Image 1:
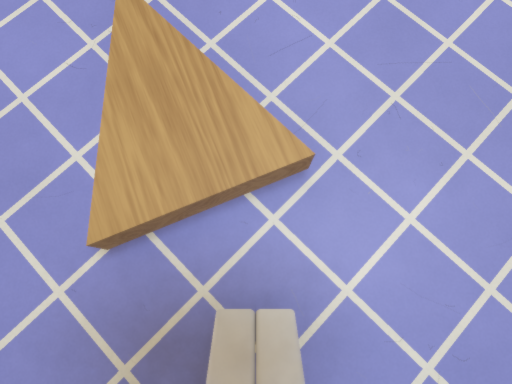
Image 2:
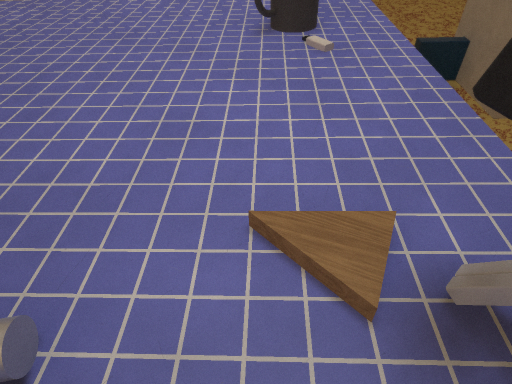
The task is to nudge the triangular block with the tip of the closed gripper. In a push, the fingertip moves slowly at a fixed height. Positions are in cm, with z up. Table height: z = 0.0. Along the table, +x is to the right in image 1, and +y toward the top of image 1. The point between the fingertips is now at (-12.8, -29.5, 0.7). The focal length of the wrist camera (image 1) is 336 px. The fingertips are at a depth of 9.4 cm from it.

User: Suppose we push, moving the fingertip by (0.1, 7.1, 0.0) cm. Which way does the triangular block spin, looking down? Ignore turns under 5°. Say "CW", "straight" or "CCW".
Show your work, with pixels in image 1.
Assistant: The push goes from (255, 323) to (259, 95).
In image 1, it goes mostly up.
The center of mass is at (177, 125).
The push's line passes right of the center of mass.
Pushing up, right of the center of mass, turns it counterclockwise.
Answer: CCW
